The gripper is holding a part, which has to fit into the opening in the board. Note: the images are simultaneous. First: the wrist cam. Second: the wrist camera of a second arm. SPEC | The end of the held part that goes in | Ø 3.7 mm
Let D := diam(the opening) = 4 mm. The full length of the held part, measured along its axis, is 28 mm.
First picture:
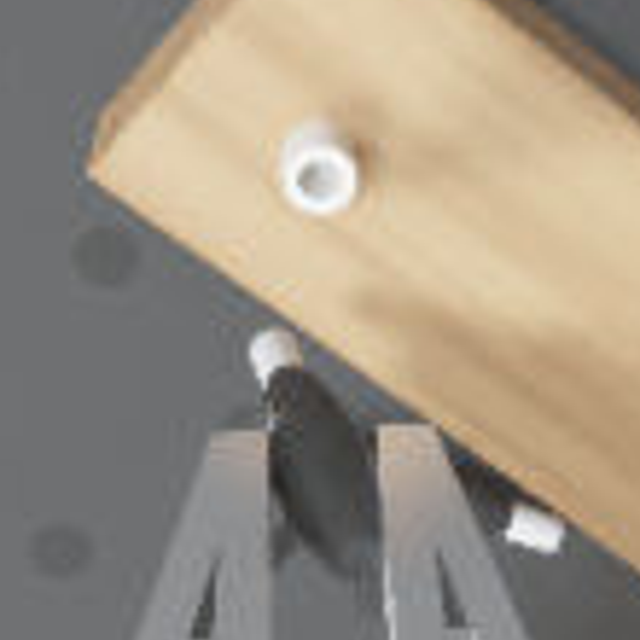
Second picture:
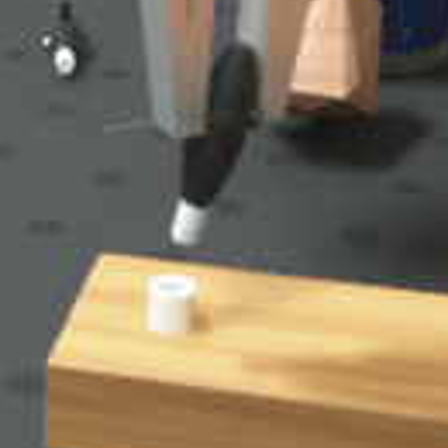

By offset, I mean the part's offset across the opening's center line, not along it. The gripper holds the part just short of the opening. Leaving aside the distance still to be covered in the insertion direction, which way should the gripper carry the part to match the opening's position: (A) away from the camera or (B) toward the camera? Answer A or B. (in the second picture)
A
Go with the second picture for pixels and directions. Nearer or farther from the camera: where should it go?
farther
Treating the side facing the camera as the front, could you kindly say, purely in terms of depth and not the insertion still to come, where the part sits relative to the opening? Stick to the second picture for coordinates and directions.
In front of it
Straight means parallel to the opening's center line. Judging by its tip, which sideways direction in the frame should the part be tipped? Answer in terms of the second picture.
Right
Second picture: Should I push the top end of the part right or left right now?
Left
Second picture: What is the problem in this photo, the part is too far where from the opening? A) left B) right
B
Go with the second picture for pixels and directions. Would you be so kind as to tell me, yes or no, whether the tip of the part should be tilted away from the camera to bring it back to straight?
Yes
